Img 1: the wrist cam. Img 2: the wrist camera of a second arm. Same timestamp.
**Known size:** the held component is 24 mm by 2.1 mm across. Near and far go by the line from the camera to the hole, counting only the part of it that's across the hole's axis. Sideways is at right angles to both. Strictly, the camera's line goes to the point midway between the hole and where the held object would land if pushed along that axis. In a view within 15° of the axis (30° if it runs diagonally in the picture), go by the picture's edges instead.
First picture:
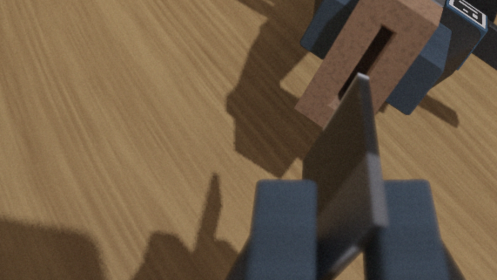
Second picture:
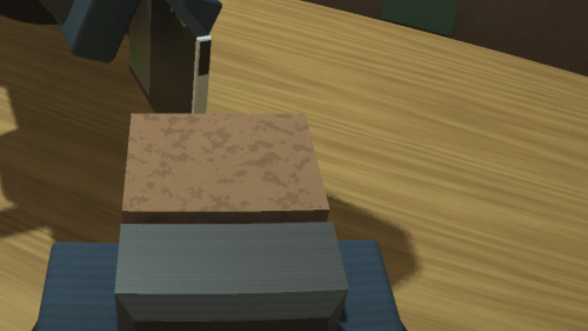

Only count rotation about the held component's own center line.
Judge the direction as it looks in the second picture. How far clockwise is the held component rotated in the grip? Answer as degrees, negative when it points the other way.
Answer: -24
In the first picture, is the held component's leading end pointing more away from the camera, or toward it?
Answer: Away
